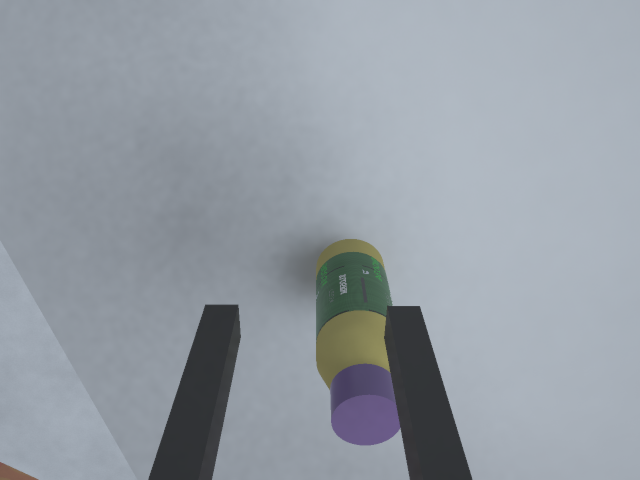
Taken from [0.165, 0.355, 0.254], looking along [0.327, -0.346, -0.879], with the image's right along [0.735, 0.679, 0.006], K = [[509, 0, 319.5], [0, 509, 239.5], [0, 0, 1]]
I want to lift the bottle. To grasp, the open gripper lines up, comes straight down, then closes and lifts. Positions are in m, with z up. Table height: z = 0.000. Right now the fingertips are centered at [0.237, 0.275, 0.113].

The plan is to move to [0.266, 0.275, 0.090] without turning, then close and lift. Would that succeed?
No.

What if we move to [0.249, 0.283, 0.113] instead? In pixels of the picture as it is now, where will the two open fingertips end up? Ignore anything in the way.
[282, 323] and [426, 324]

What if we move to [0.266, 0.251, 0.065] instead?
[270, 319] and [378, 320]

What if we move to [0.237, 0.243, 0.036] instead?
[221, 261] and [321, 262]
